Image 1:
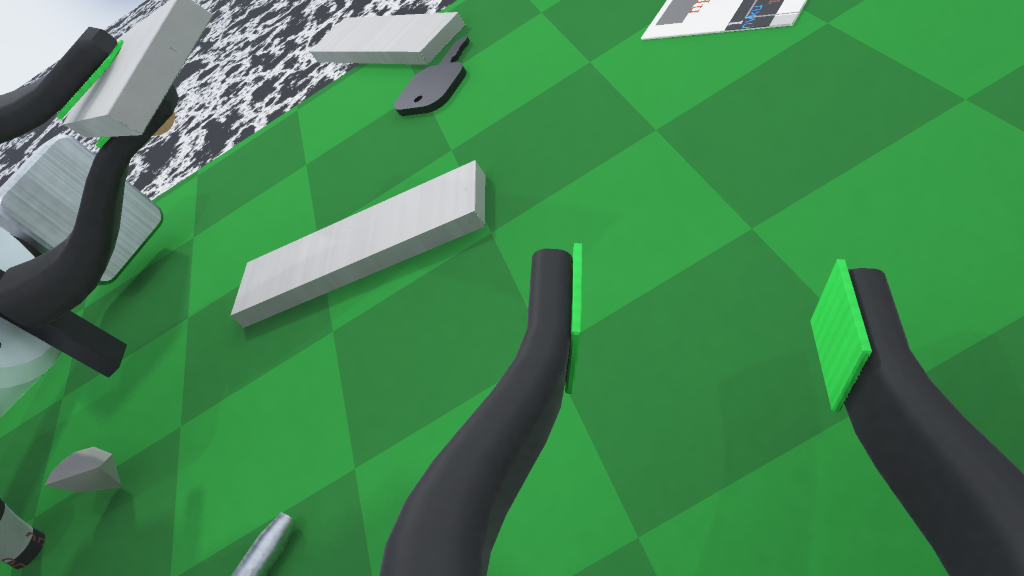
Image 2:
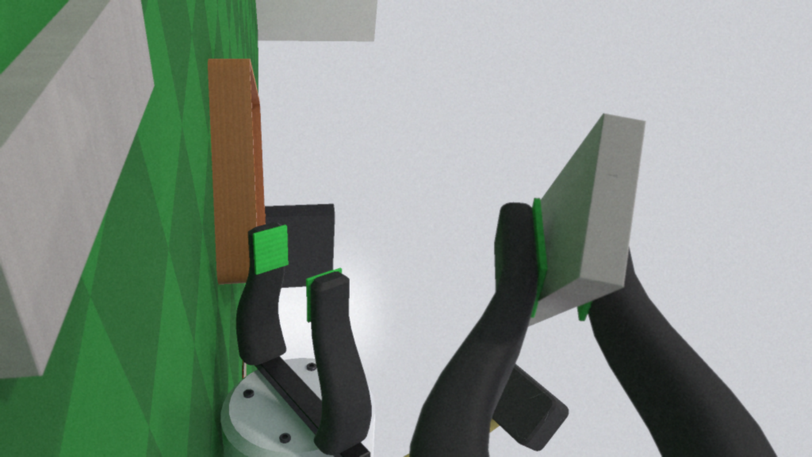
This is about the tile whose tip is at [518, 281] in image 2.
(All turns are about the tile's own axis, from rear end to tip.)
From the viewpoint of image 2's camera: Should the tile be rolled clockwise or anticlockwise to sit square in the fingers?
anticlockwise
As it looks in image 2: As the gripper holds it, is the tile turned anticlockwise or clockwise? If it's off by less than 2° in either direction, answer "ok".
clockwise
